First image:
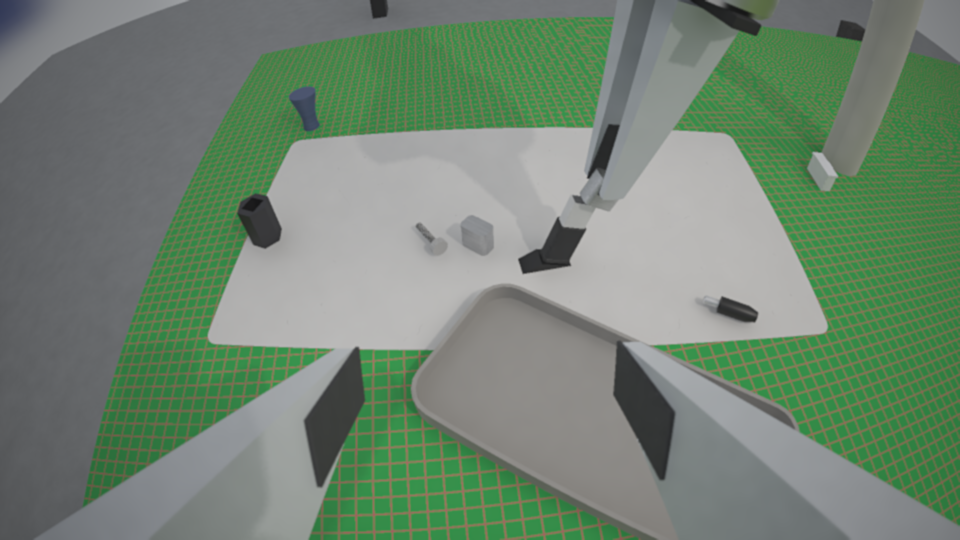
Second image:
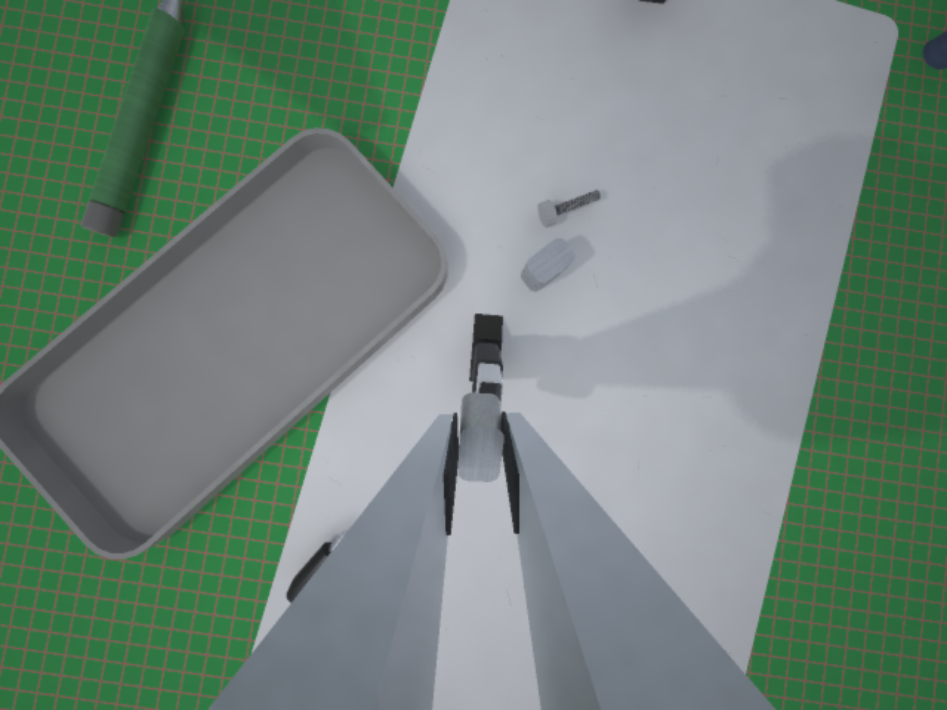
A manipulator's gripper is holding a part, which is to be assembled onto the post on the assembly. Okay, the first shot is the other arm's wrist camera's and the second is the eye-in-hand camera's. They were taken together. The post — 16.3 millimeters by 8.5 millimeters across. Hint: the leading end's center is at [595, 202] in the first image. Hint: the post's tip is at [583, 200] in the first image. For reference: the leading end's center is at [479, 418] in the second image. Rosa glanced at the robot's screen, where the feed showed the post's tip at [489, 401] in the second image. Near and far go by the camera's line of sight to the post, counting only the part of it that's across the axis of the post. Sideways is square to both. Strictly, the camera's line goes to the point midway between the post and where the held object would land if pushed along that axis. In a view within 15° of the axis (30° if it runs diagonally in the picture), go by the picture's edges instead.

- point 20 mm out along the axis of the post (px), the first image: [597, 174]
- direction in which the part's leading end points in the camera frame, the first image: [-0.42, 0.67, 0.61]
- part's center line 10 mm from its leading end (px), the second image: [479, 436]
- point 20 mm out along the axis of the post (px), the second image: [491, 427]
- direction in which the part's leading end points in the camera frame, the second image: [0.00, -0.44, 0.90]
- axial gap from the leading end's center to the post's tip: 2 mm
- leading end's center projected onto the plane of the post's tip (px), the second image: [479, 415]
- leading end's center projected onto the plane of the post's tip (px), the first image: [593, 204]
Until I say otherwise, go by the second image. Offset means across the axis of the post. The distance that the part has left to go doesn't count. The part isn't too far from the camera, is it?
Yes, it is.
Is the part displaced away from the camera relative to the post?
Yes
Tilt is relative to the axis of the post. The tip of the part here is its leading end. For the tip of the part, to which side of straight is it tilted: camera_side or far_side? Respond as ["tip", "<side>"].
["tip", "camera_side"]
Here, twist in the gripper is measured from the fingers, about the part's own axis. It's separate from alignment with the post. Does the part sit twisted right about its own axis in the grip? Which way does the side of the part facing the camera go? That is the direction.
yes
